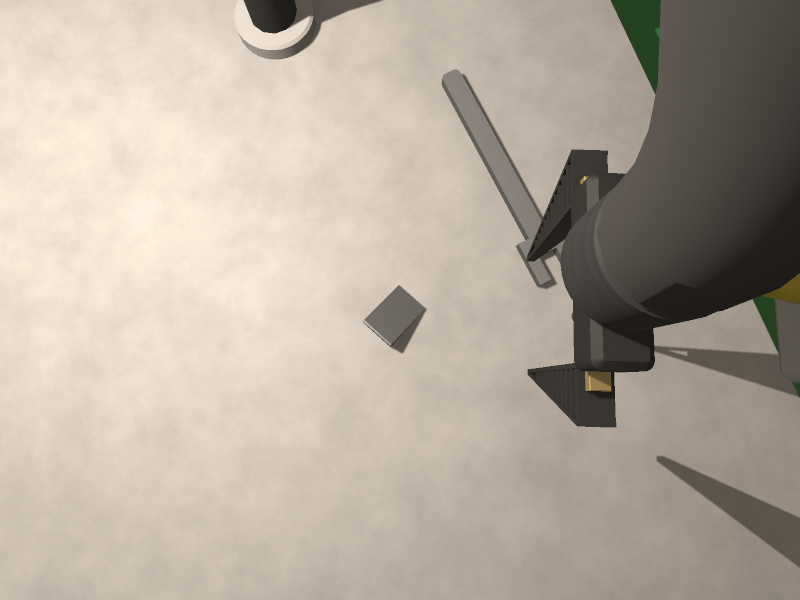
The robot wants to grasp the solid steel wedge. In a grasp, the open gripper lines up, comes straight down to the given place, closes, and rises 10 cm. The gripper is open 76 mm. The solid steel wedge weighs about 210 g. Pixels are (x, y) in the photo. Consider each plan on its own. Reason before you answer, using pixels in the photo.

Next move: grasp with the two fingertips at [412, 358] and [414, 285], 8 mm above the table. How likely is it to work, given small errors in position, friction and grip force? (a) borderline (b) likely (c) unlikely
Way in: clear.
The fingers overlap it by 4 mm from their tips.
They meet a corner or a slope.
That's too steep for friction to hold.
Answer: c

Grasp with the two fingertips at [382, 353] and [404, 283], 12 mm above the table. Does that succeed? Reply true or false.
Way in: clear.
The fingers overlap it by 11 mm from their tips.
They meet a corner or a slope.
That's too steep for friction to hold.
Answer: false
